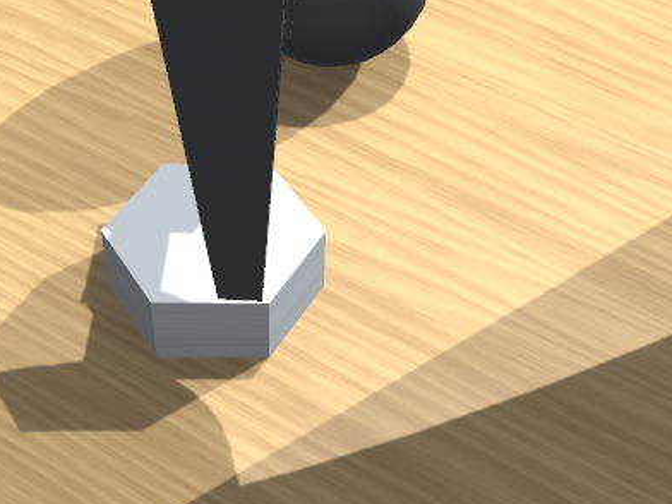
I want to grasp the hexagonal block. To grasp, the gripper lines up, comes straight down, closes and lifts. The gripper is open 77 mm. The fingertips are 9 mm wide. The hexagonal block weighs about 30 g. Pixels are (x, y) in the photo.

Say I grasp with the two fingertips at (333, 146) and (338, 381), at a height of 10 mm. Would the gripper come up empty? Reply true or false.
true
